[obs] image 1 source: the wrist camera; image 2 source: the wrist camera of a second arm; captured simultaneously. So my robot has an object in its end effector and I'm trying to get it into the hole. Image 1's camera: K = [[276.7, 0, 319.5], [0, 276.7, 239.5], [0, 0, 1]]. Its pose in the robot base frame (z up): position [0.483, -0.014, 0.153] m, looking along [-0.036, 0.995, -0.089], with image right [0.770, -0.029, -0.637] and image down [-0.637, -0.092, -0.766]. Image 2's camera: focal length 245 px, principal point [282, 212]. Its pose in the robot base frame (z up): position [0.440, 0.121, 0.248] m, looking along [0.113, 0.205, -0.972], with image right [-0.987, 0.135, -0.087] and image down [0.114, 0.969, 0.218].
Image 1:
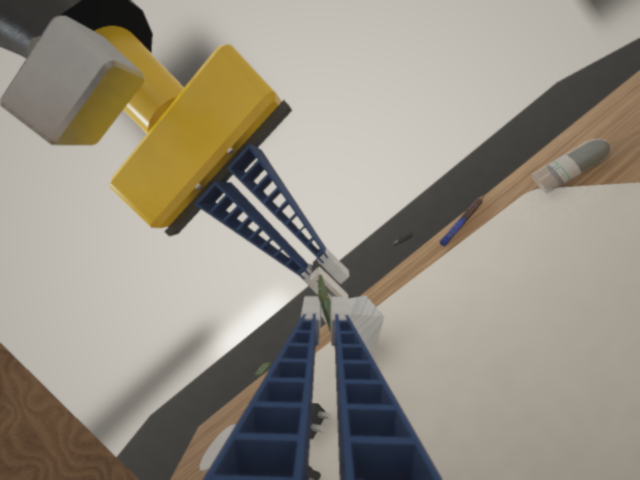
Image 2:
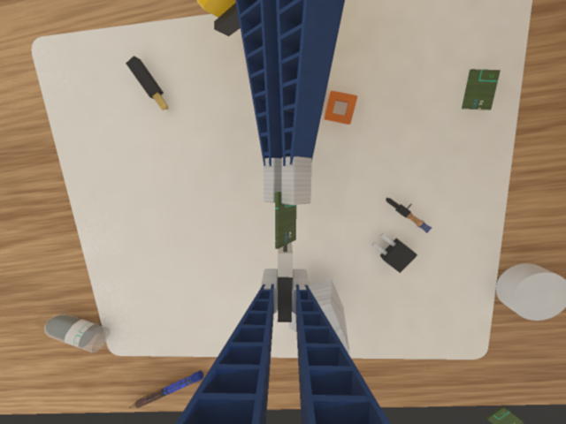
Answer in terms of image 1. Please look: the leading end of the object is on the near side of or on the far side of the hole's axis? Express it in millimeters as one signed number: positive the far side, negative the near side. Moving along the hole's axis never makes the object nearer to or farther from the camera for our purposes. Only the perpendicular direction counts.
-2.5

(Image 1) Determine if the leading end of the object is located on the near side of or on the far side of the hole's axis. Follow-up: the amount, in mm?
2.5 mm to the near side

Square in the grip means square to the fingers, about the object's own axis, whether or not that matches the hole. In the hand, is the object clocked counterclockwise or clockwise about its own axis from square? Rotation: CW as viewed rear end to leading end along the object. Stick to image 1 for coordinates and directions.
counterclockwise

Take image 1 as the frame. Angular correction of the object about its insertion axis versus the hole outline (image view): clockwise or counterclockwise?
counterclockwise

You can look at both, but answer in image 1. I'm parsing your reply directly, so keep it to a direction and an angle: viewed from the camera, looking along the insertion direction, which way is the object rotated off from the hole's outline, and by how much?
clockwise 27°

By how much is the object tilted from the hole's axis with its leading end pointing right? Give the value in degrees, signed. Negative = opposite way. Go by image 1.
0
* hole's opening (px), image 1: [329, 292]
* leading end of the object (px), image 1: [325, 290]
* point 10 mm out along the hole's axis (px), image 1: [330, 298]
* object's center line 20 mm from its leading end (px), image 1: [325, 304]
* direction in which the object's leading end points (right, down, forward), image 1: [0.01, -0.24, 0.97]
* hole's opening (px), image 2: [285, 246]
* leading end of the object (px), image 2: [286, 244]
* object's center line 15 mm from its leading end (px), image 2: [286, 219]
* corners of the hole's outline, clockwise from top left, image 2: [283, 241], [287, 241], [287, 252], [283, 252]
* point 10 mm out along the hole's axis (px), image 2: [285, 230]
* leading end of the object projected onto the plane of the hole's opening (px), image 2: [286, 248]
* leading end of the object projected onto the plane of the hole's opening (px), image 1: [325, 288]
